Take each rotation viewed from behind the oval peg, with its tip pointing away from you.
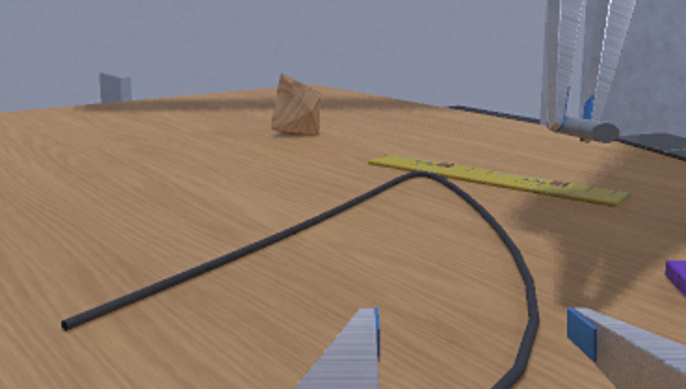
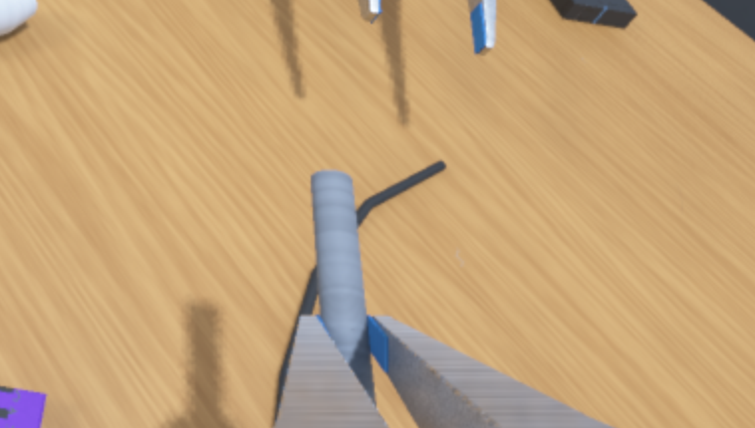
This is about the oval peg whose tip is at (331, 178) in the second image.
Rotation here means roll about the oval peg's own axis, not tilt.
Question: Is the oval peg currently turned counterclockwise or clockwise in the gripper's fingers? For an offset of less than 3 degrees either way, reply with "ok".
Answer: clockwise
